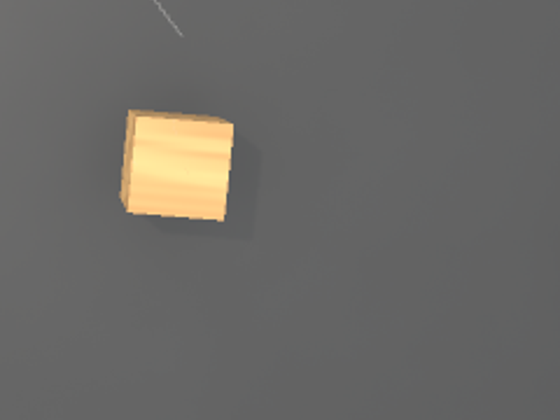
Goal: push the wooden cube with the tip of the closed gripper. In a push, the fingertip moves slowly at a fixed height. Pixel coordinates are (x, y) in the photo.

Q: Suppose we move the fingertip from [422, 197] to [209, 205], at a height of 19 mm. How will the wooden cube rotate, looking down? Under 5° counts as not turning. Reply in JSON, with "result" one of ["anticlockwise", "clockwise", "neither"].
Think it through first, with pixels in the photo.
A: In the photo, it goes mostly left.
The center of mass is at [174, 162]. Projected to the push's height, it's at [178, 166].
The push's line passes below the center of mass.
Pushing left, below the center of mass, turns it clockwise.
Answer: {"result": "clockwise"}
